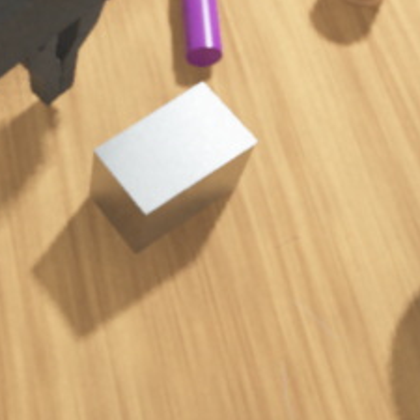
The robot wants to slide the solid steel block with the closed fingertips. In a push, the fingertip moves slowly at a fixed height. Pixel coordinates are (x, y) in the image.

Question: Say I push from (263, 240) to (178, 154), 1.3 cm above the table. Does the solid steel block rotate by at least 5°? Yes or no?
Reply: Yes
